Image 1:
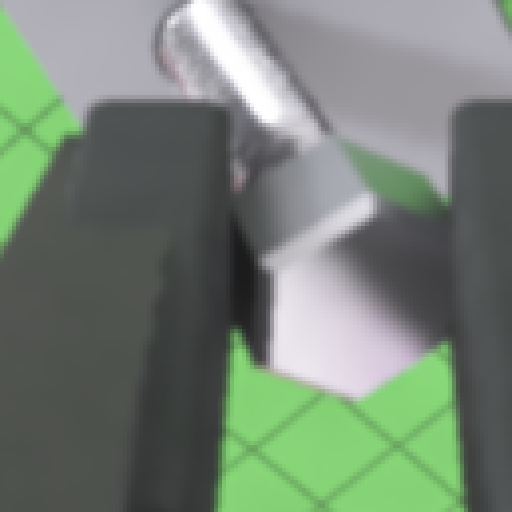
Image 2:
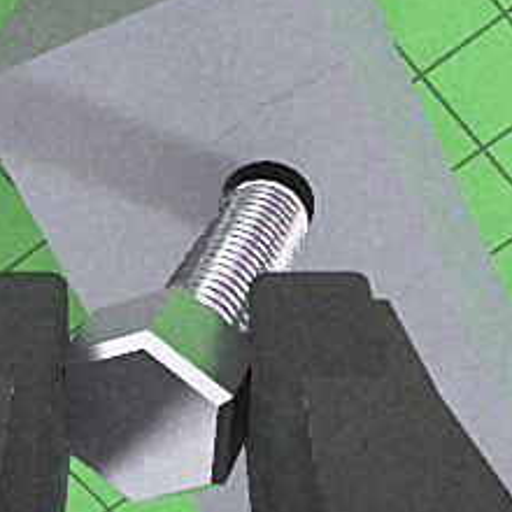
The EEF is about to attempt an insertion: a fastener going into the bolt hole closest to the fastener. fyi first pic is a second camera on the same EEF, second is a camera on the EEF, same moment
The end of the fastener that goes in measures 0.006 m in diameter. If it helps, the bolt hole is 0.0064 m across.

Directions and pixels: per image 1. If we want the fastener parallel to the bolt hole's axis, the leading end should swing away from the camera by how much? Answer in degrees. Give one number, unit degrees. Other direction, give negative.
1
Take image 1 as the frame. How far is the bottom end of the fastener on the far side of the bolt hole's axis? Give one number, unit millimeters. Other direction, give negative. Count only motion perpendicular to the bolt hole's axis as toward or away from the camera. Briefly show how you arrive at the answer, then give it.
Image 1: leading end at [211, 40], bolt hole at [211, 45]
Image 2: leading end at [266, 218], bolt hole at [266, 204]
Let g be the gap along the axis, d the offset away from image 1's camera, and s the offset to the right in image 1
s ≈ 0.0 mm
In image 1 it looks -0.3 mm out along the axis: 0.46 g + 0.89 d = -0.3
In image 2 it looks 0.9 mm out along the axis: 0.43 g - 0.89 d + 0.11 s = 0.9
Solving: g = 0.7 mm, d = -0.7 mm
=> -0.7
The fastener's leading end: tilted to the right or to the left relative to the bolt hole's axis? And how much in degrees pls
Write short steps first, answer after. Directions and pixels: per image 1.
Leading end at [211, 40]
20 mm back along its center line: [322, 234]
If it were straight, that would be at [231, 241]
The difference has a component of 91.8 px to the right
At about 22.14 px/mm, that's 91.8 / 22.14 = 4.1 mm
Its back end leans asin(4.1 / 20) = 12° that way, so its leading end points to the left
=> 12° left
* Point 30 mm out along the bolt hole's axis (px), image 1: [245, 382]
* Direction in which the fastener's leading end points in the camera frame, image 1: [-0.32, -0.40, 0.86]
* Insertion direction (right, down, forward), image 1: [-0.11, -0.41, 0.90]
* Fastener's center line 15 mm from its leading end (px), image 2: [200, 325]
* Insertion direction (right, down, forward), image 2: [0.11, -0.40, 0.91]
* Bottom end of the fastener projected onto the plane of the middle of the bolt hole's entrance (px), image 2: [266, 214]
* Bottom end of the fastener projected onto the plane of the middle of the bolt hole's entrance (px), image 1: [210, 34]
